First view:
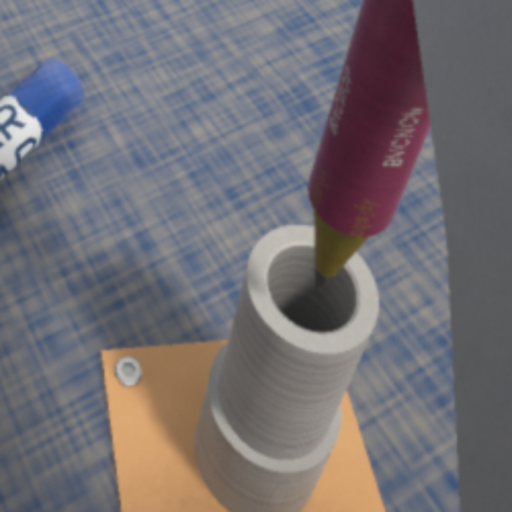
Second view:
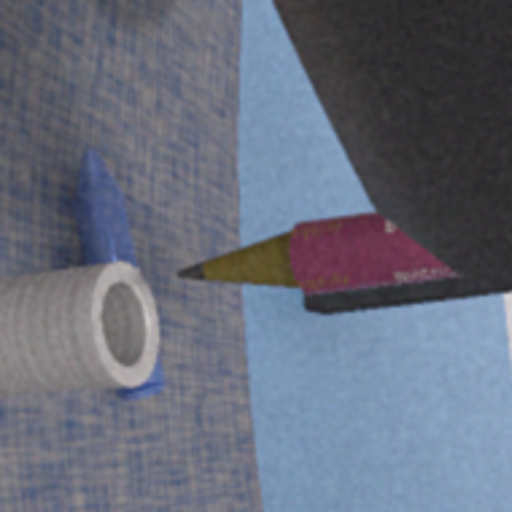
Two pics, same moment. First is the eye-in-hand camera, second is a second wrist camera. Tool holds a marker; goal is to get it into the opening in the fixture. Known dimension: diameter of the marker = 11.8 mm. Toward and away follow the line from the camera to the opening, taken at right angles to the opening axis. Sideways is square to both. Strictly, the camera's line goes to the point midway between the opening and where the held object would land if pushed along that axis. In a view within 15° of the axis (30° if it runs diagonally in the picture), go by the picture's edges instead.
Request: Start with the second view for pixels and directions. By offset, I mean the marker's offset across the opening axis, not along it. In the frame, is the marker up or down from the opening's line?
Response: It's up from the line in the frame.
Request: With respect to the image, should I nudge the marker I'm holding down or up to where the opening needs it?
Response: down
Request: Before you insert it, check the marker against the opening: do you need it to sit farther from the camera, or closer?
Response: Farther
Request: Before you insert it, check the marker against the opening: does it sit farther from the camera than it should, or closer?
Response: Closer
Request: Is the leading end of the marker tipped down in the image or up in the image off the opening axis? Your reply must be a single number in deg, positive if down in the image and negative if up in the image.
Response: 0
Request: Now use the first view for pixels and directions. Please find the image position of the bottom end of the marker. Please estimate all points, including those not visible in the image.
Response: (318, 286)
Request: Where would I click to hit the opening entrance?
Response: (312, 285)
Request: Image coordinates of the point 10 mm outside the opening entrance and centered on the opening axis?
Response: (322, 255)
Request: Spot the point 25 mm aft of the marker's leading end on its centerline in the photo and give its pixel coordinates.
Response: (350, 195)
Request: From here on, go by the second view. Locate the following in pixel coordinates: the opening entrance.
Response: (126, 324)
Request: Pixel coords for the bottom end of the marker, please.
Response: (178, 274)
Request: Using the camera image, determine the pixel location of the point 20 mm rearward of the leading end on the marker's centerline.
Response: (279, 261)
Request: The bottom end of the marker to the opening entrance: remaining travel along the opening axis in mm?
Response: 15.3 mm
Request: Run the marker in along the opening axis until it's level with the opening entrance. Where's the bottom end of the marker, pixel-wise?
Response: (108, 283)
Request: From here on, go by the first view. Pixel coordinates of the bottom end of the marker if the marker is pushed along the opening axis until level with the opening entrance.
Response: (302, 333)
